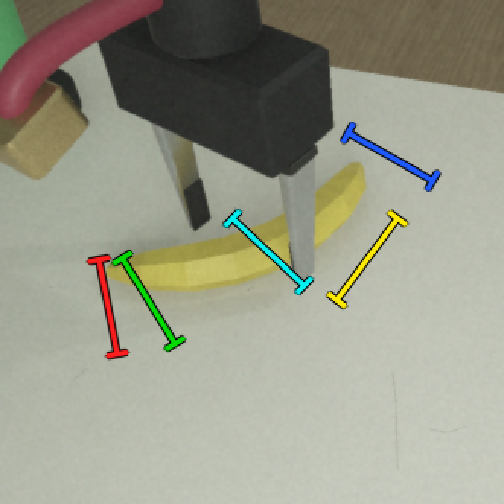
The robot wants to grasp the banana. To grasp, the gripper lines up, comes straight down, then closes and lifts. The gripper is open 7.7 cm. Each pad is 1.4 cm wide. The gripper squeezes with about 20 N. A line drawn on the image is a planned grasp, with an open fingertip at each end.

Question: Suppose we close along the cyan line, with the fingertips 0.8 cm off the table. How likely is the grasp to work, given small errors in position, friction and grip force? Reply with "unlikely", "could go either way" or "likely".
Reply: likely
